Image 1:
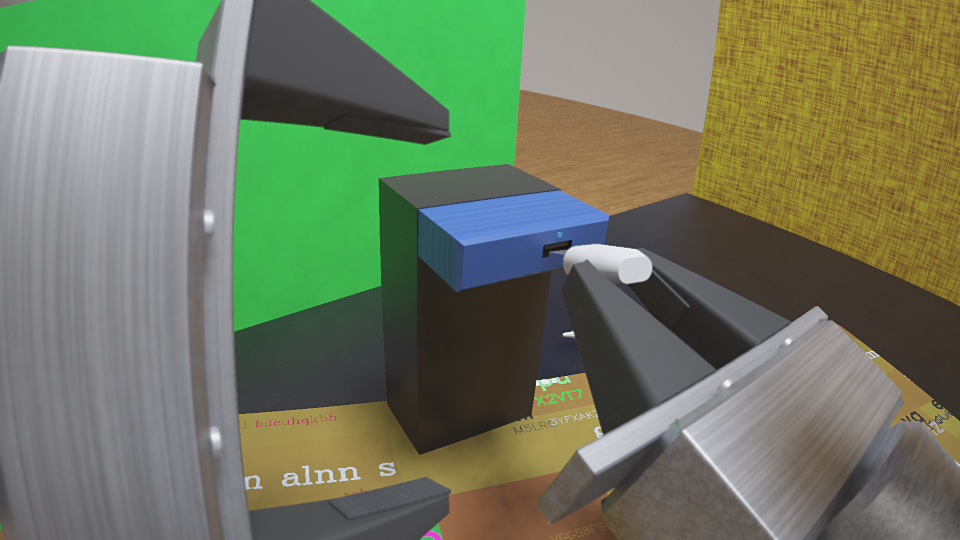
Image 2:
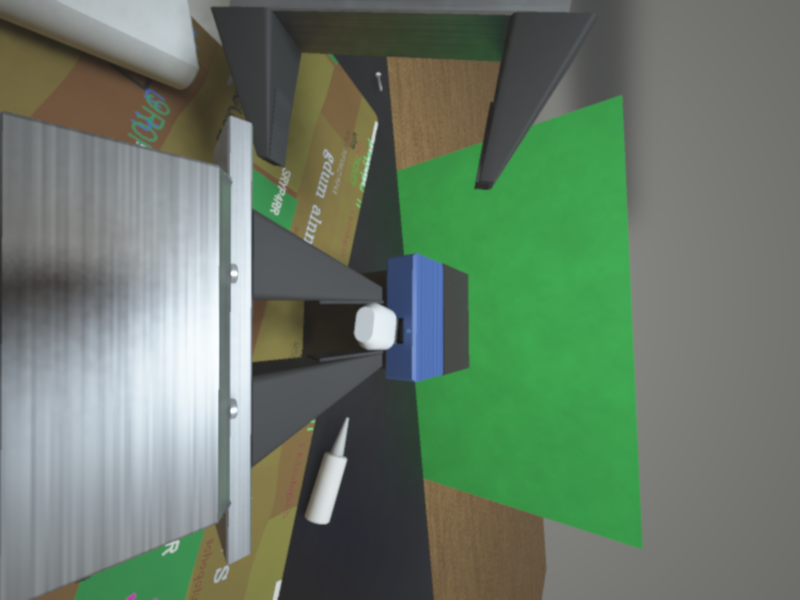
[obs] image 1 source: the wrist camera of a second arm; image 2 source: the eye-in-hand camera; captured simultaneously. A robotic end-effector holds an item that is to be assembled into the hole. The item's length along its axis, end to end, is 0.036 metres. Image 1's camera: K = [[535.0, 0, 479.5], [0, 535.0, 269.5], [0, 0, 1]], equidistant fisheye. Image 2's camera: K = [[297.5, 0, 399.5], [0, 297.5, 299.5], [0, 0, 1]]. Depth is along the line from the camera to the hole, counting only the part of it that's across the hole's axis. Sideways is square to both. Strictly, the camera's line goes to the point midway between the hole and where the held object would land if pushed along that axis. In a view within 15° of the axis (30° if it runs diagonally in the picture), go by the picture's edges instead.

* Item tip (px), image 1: (563, 256)
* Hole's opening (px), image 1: (557, 248)
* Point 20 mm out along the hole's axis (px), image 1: (596, 273)
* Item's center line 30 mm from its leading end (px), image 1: (622, 267)
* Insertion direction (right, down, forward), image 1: [-0.50, -0.41, 0.77]
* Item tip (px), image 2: (392, 331)
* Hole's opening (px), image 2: (399, 330)
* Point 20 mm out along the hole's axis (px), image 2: (373, 330)
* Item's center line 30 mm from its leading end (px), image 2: (370, 325)
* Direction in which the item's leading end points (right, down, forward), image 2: [0.26, 0.17, 0.95]
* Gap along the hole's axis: 3.7 mm
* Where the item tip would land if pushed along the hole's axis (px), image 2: (396, 331)
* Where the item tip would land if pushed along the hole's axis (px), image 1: (557, 252)
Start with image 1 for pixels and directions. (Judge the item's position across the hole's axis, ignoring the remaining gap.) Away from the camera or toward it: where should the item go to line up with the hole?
Toward it
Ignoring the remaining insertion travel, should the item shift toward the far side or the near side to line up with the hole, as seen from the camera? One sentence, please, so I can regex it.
It should shift toward the near side.
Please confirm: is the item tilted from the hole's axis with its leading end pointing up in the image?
No
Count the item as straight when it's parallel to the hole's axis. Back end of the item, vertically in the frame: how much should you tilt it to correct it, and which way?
13°, down
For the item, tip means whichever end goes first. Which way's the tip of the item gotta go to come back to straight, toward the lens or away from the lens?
Toward
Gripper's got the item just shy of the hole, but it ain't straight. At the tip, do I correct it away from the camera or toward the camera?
Toward
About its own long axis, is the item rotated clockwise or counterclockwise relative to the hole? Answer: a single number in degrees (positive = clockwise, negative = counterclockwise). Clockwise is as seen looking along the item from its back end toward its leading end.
3
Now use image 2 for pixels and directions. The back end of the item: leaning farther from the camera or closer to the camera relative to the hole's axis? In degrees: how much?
Closer, 18 degrees
